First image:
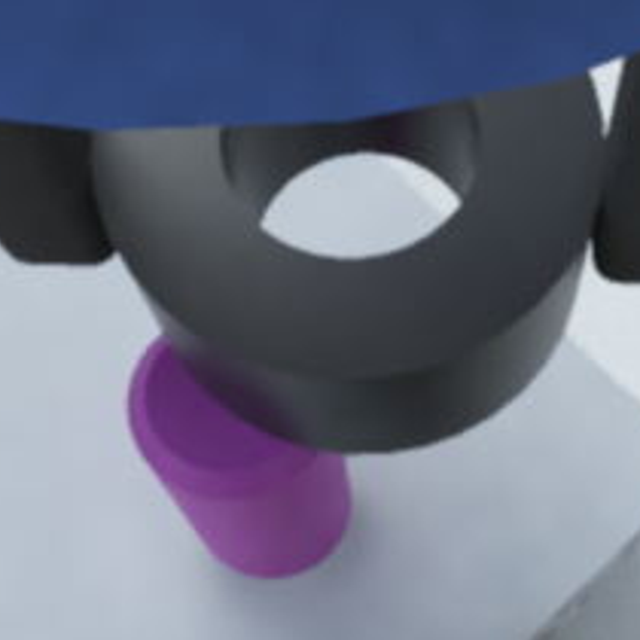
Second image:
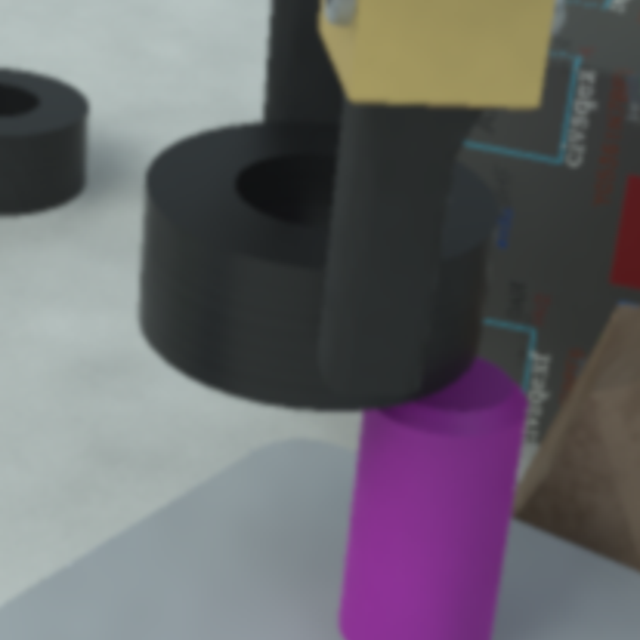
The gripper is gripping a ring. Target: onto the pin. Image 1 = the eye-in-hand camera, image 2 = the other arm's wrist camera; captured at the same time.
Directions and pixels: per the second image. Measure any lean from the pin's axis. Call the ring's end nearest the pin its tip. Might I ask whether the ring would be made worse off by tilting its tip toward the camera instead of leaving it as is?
No
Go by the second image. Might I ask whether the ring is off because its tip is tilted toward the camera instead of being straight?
No
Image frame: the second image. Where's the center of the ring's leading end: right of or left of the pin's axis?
Left
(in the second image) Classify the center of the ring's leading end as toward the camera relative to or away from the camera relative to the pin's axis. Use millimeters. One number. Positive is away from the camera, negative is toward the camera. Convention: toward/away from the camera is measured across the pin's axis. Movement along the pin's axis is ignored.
8.1
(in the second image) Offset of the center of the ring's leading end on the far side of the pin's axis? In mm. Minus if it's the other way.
8.1
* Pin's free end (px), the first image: (227, 393)
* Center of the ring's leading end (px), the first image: (366, 251)
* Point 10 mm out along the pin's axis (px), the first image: (208, 346)
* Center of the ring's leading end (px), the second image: (310, 325)
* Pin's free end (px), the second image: (449, 380)
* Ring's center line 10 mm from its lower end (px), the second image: (318, 247)
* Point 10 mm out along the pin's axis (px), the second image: (460, 299)
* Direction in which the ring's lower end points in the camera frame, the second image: [-0.13, 0.87, 0.47]
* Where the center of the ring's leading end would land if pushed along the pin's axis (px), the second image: (310, 331)
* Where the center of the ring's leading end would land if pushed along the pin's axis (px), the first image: (366, 255)
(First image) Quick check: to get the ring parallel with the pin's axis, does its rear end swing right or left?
Right
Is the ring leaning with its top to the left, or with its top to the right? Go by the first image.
Top to the left
